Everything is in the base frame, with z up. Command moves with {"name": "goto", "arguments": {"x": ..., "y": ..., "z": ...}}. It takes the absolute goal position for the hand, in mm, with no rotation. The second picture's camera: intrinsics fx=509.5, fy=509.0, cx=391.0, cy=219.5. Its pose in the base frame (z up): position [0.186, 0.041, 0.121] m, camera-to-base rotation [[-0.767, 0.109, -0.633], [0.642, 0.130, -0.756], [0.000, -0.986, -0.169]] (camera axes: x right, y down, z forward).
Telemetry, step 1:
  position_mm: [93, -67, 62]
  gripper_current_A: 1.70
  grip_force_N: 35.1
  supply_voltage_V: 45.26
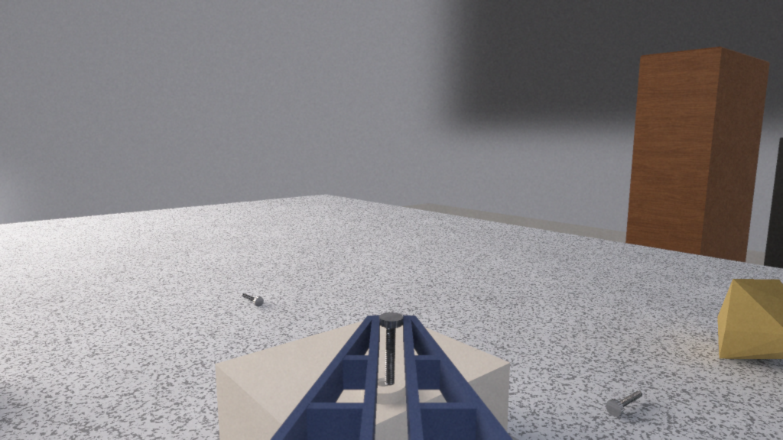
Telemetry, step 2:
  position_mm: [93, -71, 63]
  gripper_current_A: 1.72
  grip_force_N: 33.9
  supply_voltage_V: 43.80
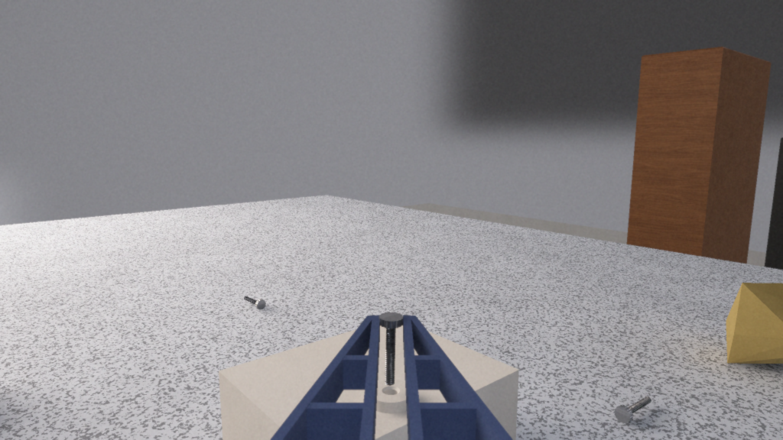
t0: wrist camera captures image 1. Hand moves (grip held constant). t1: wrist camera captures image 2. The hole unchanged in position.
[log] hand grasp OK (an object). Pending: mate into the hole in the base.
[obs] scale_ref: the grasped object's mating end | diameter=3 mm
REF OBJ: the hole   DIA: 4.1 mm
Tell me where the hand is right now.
[93, -71, 63]
